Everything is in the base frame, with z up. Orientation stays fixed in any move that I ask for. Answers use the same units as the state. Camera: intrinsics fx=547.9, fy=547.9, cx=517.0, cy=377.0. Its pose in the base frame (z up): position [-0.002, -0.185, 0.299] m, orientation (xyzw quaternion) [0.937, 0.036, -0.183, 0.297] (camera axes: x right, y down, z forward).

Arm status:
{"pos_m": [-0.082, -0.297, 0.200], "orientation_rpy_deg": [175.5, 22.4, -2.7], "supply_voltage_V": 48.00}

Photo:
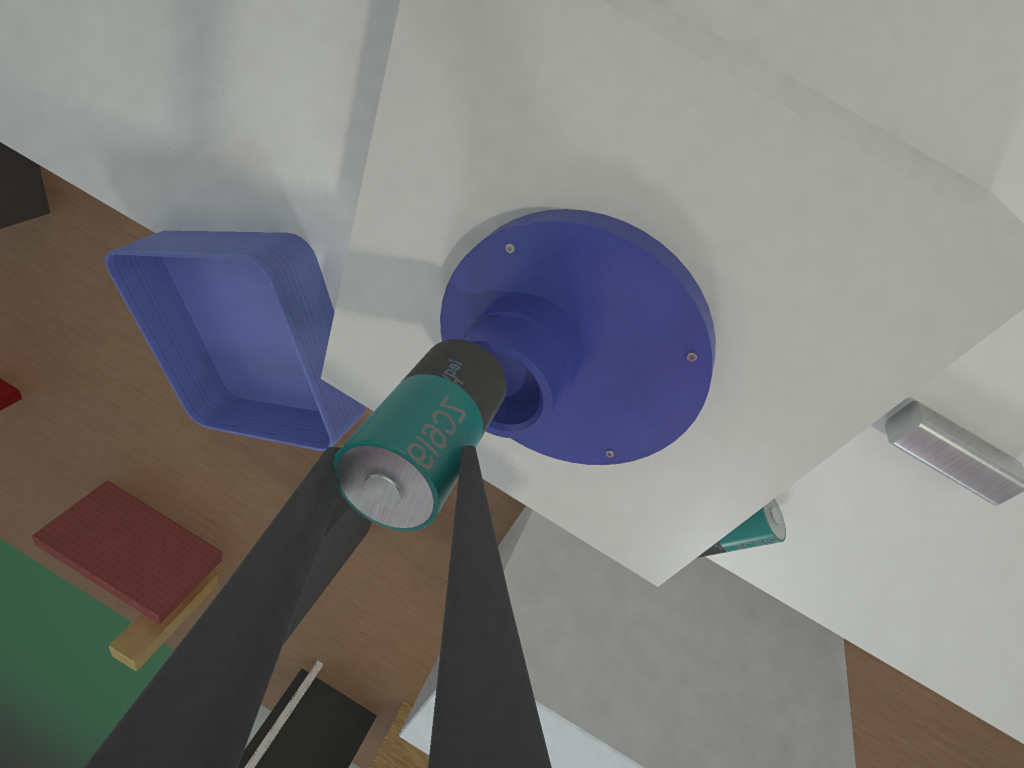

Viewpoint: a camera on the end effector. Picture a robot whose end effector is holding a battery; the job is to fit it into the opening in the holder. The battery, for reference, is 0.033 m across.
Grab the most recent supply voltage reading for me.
48.00 V

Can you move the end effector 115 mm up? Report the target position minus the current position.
[0.000, 0.000, 0.115]
